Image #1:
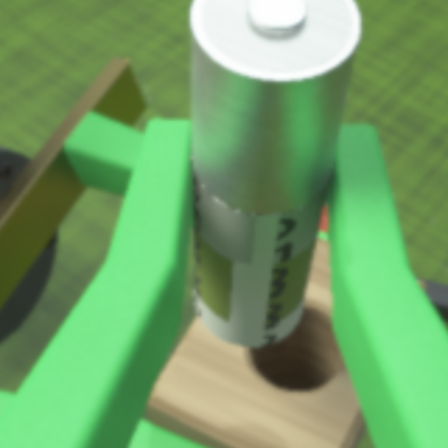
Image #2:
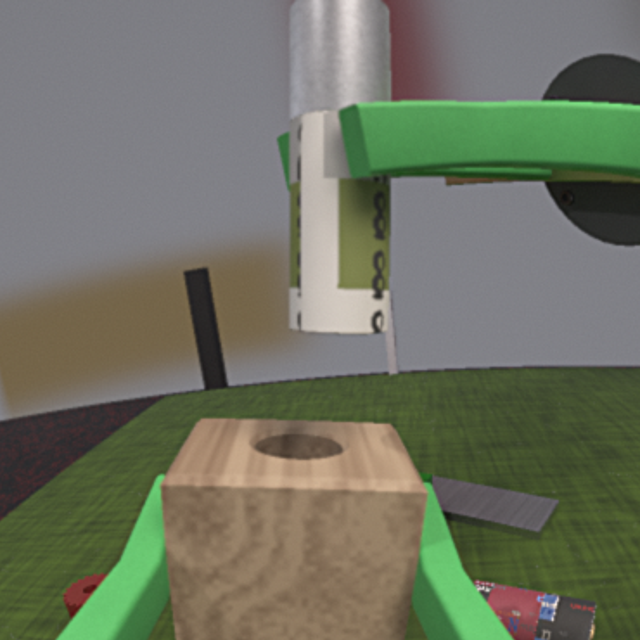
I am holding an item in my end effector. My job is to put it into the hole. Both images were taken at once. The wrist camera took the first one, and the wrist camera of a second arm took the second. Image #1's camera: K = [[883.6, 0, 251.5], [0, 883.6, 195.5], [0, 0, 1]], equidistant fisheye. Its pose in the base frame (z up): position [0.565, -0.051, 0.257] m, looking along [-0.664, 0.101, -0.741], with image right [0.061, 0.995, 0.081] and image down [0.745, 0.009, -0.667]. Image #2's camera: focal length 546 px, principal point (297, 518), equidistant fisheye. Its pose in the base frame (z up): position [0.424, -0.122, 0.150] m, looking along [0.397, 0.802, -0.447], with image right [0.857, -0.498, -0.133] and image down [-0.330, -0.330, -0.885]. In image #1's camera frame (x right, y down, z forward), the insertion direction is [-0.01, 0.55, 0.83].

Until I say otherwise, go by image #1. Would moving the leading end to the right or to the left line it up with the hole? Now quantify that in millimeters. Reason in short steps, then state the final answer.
Leading end at (249, 298), hole at (297, 345)
Gap along the axis ≈ 25.0 mm
Pushed straight in, it lands at (248, 357)
Its miss has a component of 47.9 px to the left
Scale that way ≈ 5.18 px/mm
Offset = 47.9 / 5.18 = 9.2 mm
Final answer: 9.2 mm right
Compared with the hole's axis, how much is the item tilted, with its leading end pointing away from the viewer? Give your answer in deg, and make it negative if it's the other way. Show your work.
If it were straight, the item would be seen about 27° from end-on
It's seen about 28° from end-on
Its rear end leans 28 - 27 = 1° away from the viewer, so its leading end points toward the viewer
Final answer: -1
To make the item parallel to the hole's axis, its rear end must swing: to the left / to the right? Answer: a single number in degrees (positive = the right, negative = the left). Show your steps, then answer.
Leading end at (249, 298)
50 mm back along its center line: (268, 104)
If it were straight, that would be at (251, 108)
The difference has a component of 16.5 px to the right
At about 8.32 px/mm, that's 16.5 / 8.32 = 2.0 mm
Its rear end leans asin(2.0 / 50) = 2° that way, so its leading end points to the left
Final answer: -2
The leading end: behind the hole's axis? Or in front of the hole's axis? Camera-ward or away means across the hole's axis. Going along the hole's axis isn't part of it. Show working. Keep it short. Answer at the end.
Image #1: leading end at (249, 298), hole at (297, 345)
Image #2: leading end at (338, 330), hole at (299, 442)
Let g be the gap along the axis, d the offset away from image #1's camera, and s the offset to the right in image #1
s ≈ -9.3 mm
In image #1 it looks 6.7 mm out along the axis: 0.41 g + 0.91 d + 0.06 s = 6.7
In image #2 it looks 21.3 mm out along the axis: 0.95 g - 0.13 d + 0.3 s = 21.3
Solving: g = 24.9 mm, d = -3.2 mm
Final answer: in front
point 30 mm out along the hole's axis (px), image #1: (307, 271)
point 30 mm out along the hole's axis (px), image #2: (303, 299)
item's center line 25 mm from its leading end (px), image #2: (340, 198)
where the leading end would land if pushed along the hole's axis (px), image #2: (332, 454)
